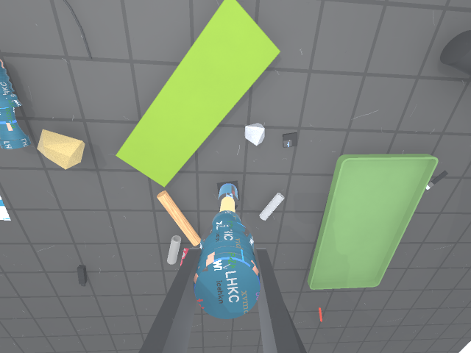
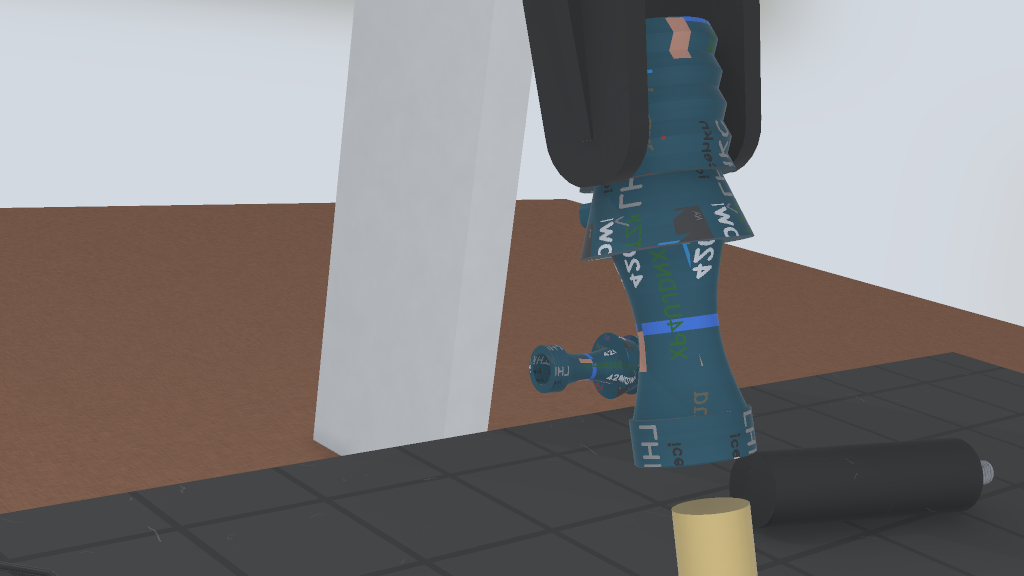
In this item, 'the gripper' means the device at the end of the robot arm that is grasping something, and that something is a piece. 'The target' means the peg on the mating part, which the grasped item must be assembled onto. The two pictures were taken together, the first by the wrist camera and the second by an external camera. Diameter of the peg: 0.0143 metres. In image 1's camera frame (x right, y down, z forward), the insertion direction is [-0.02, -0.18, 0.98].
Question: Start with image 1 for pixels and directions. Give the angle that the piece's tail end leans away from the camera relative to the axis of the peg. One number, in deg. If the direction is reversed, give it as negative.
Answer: -3.5
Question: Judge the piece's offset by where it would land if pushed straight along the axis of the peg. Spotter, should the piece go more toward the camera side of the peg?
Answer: No
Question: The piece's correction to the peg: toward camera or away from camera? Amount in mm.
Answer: Away from camera, 2 mm.
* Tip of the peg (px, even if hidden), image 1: (226, 222)
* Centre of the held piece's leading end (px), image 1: (226, 224)
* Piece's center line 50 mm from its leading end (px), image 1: (227, 255)
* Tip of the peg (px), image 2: (710, 505)
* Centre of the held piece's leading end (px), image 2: (695, 458)
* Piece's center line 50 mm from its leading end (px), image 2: (658, 189)
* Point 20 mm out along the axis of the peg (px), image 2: (698, 397)
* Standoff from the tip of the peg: 9 mm
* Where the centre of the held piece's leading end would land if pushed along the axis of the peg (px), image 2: (700, 504)
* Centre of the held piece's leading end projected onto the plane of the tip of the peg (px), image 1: (226, 220)
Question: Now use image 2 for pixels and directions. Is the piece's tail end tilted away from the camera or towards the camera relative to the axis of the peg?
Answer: Away
